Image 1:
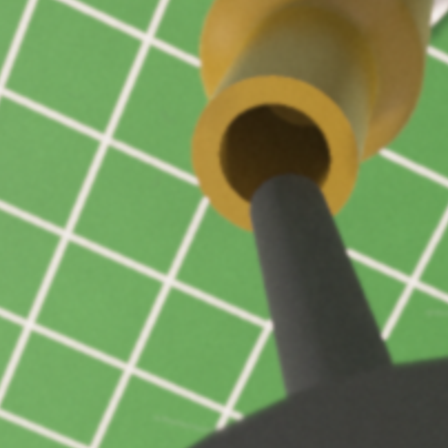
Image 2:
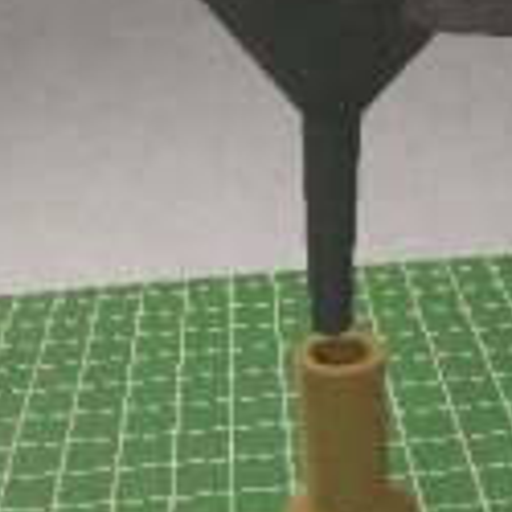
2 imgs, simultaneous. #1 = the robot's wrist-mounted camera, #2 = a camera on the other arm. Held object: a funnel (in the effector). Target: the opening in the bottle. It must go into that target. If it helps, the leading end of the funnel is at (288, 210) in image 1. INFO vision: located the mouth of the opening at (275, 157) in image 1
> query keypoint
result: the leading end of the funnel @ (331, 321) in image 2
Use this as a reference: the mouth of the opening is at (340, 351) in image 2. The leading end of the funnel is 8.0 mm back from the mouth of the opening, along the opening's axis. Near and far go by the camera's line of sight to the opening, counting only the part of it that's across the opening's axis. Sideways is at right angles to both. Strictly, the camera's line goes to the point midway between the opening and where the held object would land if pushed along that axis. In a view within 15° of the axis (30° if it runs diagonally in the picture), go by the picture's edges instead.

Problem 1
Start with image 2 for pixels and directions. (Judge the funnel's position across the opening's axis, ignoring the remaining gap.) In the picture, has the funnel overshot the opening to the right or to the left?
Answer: It has overshot to the left.
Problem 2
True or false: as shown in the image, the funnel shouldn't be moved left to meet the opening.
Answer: True
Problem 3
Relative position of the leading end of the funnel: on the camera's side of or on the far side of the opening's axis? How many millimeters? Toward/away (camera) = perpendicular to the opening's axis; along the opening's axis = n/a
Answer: Camera's side, 3.4 mm
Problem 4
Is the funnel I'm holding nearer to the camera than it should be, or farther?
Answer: It's nearer than it should be.
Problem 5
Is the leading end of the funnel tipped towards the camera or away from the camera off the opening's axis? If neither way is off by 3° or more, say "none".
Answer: Away
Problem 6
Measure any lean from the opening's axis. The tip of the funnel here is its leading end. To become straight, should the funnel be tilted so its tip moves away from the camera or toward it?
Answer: It should be tilted so its tip moves toward the camera.
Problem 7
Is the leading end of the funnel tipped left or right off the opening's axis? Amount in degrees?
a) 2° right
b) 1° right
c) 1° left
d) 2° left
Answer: d
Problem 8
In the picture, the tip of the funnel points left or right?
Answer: left
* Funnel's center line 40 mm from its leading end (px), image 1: (352, 419)
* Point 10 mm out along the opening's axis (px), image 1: (262, 189)
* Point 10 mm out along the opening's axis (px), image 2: (337, 303)
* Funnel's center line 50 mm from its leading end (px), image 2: (332, 81)
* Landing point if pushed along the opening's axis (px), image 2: (333, 360)
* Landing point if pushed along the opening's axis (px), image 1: (297, 184)
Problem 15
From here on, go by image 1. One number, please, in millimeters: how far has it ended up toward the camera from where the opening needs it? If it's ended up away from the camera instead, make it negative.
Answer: -1.9 mm
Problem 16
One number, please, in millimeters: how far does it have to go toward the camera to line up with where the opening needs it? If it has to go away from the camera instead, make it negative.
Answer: +1.9 mm
